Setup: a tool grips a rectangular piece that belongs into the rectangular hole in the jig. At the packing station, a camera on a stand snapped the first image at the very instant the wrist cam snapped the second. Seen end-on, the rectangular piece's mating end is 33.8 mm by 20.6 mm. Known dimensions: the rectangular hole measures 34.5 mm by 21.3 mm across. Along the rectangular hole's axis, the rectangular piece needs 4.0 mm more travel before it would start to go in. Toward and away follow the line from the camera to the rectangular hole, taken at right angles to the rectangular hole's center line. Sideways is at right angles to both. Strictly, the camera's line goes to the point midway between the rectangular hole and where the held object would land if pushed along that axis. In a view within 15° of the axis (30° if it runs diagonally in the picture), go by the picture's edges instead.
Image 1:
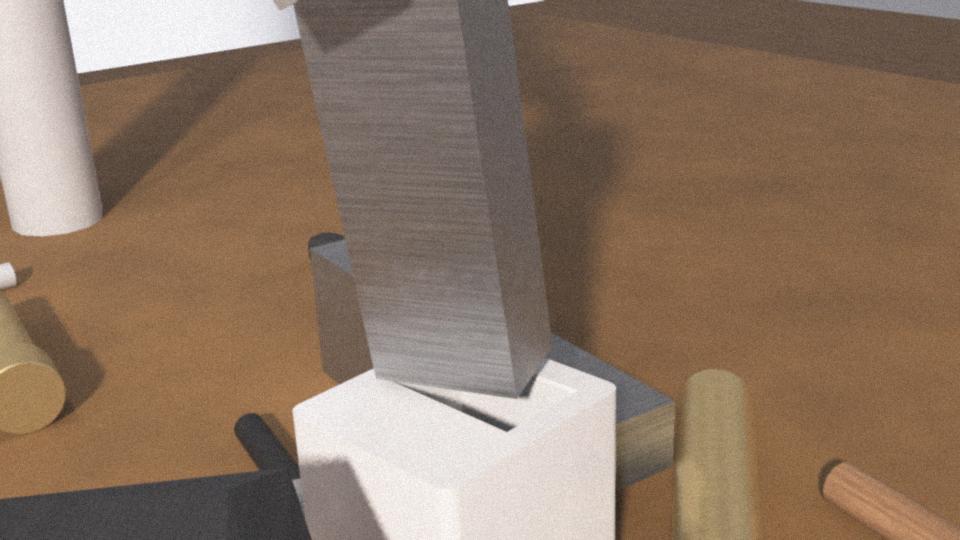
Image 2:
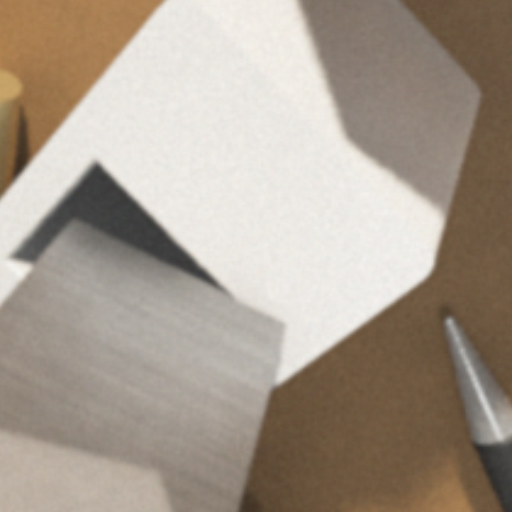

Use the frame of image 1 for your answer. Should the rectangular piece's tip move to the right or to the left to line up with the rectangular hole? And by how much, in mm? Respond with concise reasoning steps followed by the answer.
Tip at [464, 362], rectangular hole at [481, 385]
Gap along the axis ≈ 4.0 mm
Pushed straight in, it lands at [465, 378]
Its miss has a component of 15.4 px to the left
Scale that way ≈ 4.54 px/mm
Offset = 15.4 / 4.54 = 3.4 mm
=> 3.4 mm right

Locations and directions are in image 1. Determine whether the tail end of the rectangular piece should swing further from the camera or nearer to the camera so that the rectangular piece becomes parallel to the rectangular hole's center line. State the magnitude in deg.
6 deg further

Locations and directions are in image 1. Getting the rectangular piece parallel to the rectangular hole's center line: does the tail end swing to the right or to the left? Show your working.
Tip at [464, 362]
50 mm back along its center line: [428, 153]
If it were straight, that would be at [453, 142]
The difference has a component of 25.3 px to the left
At about 4.97 px/mm, that's 25.3 / 4.97 = 5.1 mm
Its tail end leans asin(5.1 / 50) = 6° that way, so its tip points to the right
=> Right

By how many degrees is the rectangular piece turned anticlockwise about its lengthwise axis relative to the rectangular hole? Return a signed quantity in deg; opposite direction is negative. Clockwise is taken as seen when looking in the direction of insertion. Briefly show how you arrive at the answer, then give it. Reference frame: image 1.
Across its tip, its midline runs from [397, 353] to [535, 371]
Matched to the rectangular hole, that would run from [412, 341] to [522, 385]
So it's rolled about 19° anticlockwise
=> 19

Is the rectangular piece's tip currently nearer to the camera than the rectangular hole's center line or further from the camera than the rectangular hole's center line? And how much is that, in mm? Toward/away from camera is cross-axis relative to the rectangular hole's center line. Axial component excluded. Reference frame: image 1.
3.5 mm further

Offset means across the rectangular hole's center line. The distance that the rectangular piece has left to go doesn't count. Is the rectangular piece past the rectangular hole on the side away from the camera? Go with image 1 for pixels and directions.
Yes

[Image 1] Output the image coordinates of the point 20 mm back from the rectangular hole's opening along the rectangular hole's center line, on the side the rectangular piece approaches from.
[477, 301]

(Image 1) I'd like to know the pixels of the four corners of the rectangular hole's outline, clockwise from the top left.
[391, 379], [459, 346], [573, 390], [506, 430]

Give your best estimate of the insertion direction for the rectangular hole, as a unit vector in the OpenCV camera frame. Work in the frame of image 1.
[0.04, 0.93, 0.38]

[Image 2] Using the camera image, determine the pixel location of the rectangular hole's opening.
[132, 296]

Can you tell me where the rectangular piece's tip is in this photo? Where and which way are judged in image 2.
[147, 331]

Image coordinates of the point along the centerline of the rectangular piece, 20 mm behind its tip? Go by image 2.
[117, 387]

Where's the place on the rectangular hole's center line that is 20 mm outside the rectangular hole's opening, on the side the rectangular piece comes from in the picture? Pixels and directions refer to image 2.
[87, 361]

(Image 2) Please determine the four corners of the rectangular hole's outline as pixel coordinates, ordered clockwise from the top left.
[95, 163], [265, 334], [164, 413], [8, 261]

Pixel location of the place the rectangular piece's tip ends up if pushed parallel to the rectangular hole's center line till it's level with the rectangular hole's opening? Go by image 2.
[155, 319]

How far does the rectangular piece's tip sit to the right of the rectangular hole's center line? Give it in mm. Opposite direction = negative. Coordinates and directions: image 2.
4.7
